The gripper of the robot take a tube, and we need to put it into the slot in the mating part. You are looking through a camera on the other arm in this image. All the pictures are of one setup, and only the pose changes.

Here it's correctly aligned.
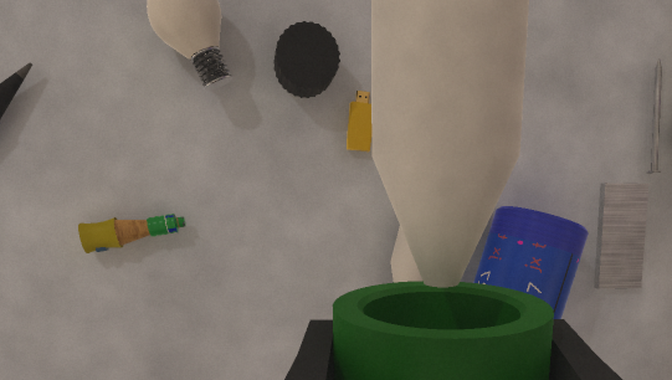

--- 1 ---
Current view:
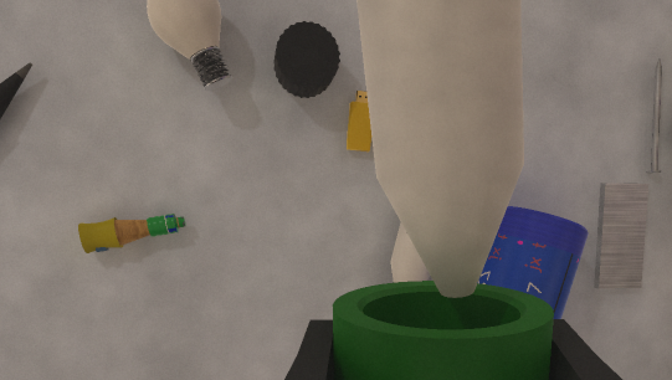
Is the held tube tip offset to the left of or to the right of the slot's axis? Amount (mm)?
3 mm right

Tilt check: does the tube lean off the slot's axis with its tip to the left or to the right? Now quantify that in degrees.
6° right

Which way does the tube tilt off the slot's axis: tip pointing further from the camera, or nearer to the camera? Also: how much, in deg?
7° further
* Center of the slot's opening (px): (440, 304)
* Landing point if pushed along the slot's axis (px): (456, 301)

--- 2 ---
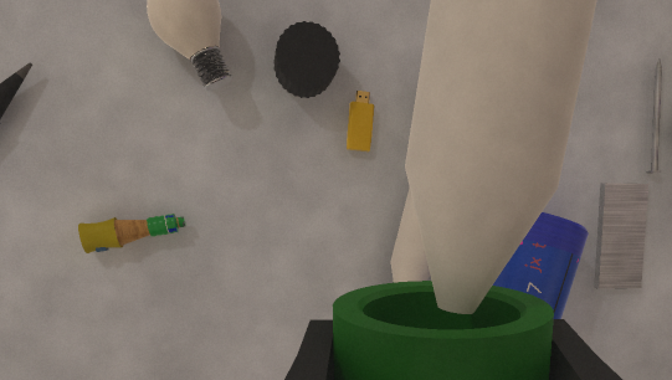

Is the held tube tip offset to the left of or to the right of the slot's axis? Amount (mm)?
3 mm right

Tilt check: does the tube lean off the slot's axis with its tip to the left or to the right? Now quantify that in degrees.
8° left

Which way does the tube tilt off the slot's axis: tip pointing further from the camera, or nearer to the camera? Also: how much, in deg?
4° nearer
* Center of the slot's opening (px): (440, 304)
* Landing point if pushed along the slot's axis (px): (455, 313)

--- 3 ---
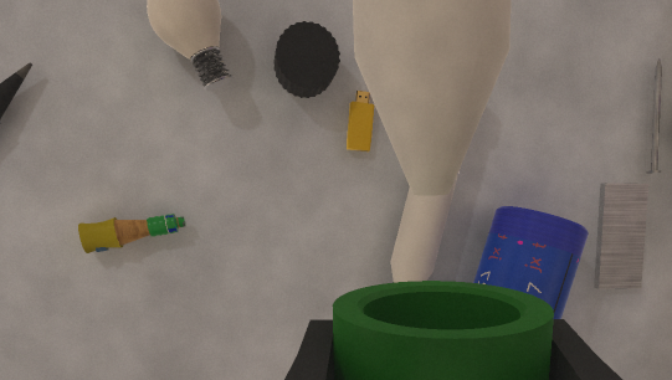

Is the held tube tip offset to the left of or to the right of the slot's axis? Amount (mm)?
2 mm left

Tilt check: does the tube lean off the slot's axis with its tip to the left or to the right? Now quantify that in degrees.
1° right

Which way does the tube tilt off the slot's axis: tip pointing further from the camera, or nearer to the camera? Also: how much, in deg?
1° further
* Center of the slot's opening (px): (440, 304)
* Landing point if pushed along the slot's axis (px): (428, 304)

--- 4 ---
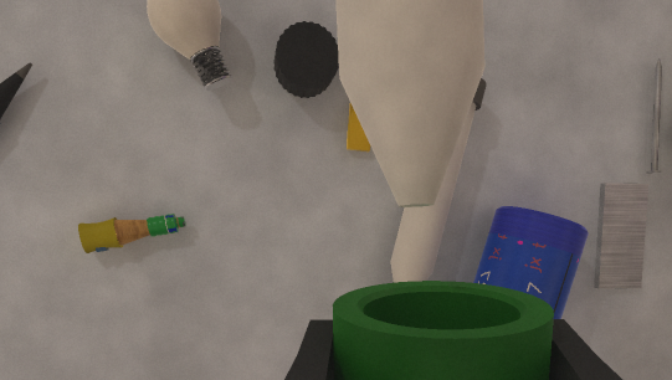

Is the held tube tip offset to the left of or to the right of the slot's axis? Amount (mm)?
5 mm left

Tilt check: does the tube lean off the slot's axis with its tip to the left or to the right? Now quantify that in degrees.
3° right

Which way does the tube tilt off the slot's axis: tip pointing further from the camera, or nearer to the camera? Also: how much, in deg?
9° nearer
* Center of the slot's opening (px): (440, 304)
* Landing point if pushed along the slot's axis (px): (414, 303)

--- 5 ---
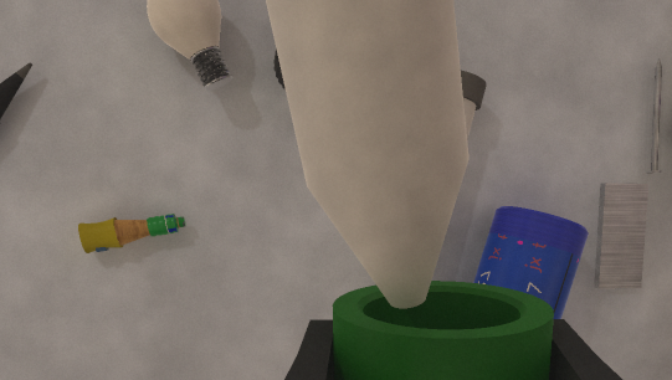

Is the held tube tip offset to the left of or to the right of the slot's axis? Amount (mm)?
6 mm left

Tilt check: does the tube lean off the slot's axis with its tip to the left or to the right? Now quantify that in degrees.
8° right

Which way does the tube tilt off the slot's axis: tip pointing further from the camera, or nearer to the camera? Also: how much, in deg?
12° further
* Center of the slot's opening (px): (440, 304)
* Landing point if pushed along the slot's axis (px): (407, 314)
